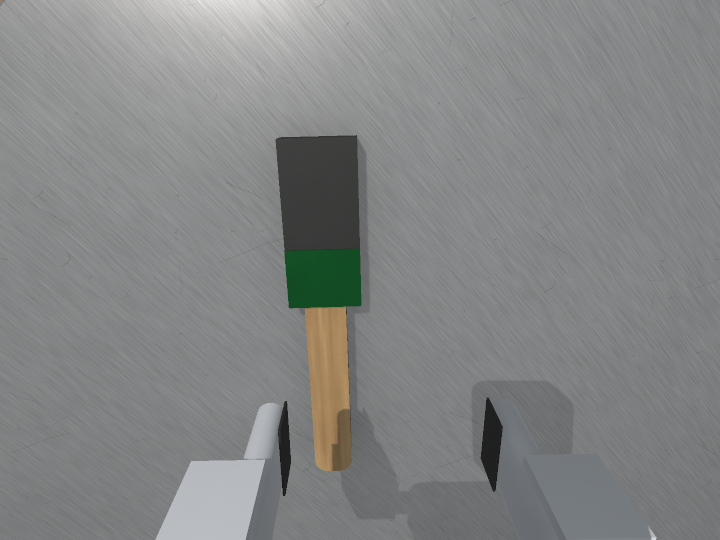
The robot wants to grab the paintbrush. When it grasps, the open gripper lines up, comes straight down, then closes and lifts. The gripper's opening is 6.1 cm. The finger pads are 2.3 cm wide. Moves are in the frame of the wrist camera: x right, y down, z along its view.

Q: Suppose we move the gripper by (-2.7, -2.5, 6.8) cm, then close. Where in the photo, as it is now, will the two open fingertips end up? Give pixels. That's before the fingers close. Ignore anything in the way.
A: (252, 324) and (384, 323)

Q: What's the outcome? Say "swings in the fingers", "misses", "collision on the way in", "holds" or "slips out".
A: holds

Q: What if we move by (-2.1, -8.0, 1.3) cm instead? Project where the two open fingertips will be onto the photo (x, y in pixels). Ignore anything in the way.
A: (233, 183) and (411, 181)

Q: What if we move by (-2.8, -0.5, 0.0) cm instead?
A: (200, 416) and (394, 413)

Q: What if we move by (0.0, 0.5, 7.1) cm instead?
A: (312, 389) and (443, 387)

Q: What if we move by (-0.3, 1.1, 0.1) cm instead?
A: (281, 464) and (474, 461)

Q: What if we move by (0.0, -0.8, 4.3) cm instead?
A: (305, 375) and (455, 373)

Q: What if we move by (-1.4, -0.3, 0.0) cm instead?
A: (245, 421) and (439, 418)
